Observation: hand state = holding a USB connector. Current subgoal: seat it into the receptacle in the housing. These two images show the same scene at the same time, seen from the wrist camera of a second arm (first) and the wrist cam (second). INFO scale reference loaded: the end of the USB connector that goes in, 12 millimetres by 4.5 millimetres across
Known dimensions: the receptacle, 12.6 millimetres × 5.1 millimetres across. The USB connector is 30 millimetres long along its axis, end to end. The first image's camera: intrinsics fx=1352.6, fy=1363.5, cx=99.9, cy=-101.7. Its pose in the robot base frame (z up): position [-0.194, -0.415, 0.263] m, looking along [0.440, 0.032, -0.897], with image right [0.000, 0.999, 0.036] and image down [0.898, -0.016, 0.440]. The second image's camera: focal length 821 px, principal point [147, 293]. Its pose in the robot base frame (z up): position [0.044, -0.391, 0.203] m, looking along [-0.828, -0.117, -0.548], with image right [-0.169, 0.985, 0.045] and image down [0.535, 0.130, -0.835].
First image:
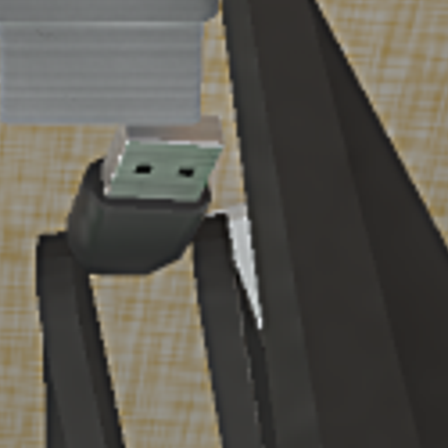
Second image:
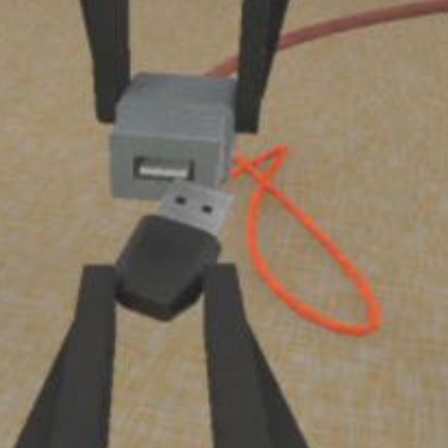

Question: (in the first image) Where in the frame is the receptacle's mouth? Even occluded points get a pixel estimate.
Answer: [100, 88]
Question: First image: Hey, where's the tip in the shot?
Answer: [175, 126]
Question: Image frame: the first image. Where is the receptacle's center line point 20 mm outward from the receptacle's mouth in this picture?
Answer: [100, 226]
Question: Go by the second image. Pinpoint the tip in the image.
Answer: [203, 193]
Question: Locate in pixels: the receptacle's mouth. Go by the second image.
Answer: [163, 169]
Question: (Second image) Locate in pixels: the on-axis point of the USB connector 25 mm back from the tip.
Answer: [154, 286]
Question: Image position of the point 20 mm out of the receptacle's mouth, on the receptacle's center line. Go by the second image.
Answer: [146, 216]
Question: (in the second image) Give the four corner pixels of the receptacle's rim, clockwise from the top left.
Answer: [132, 155], [195, 160], [194, 184], [132, 179]
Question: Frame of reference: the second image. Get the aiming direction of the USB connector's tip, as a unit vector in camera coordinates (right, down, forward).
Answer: [0.38, -0.73, 0.57]
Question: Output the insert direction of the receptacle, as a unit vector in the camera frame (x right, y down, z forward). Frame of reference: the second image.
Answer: [0.17, -0.54, 0.82]
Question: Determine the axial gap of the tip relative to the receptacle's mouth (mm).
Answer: 6 mm
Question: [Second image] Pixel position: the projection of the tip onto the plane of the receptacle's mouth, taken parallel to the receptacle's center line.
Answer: [206, 179]
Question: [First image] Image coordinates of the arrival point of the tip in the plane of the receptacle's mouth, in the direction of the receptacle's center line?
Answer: [176, 82]
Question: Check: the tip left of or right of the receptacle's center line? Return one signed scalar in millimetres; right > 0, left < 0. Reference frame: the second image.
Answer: +9
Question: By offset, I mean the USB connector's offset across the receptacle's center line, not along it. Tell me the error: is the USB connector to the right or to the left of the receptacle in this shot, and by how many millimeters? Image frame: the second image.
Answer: To the right, 9 millimeters
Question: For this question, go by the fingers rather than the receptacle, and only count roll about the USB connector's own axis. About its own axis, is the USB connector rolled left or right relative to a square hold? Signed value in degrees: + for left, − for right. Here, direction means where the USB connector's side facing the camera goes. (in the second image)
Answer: -3
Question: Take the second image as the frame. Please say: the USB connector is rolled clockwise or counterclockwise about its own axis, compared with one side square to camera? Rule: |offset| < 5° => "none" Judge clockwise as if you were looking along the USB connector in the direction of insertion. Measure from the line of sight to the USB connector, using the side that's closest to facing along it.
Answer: Counterclockwise
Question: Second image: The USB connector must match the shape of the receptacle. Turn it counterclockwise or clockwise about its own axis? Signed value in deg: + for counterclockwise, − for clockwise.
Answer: +7
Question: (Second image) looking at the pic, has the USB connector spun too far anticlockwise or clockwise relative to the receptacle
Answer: clockwise
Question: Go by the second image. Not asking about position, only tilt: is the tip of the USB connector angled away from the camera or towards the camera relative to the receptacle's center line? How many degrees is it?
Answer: Towards, 20°
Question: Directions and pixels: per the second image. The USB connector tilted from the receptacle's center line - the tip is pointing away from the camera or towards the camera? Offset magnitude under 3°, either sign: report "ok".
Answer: Towards
